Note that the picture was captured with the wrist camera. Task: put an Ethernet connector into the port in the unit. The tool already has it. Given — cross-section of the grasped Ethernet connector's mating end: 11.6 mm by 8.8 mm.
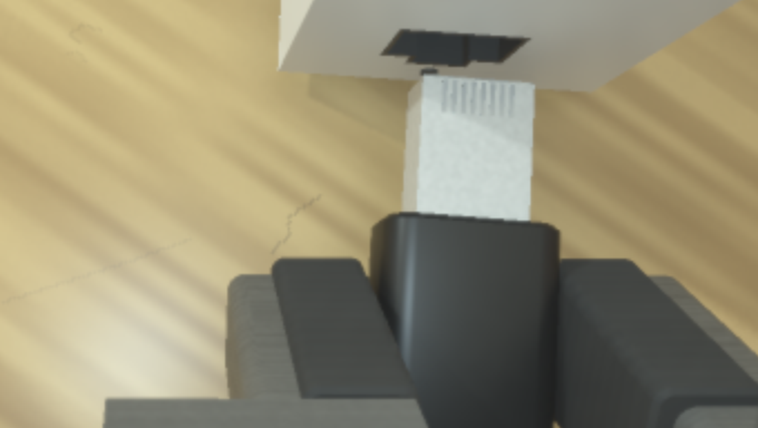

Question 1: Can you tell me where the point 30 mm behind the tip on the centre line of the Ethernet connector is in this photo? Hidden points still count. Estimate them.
(456, 367)
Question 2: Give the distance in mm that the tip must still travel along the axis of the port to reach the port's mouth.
3.5 mm
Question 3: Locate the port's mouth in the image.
(453, 46)
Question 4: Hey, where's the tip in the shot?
(469, 86)
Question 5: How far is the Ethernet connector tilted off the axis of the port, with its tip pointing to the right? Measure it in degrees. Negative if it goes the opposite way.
1
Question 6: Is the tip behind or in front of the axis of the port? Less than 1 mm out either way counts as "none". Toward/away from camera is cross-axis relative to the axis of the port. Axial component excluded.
Behind
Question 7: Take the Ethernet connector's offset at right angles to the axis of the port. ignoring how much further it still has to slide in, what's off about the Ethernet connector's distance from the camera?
it's too far
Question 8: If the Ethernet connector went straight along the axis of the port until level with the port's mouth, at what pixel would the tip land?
(470, 54)
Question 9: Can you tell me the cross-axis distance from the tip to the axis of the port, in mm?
3.4 mm
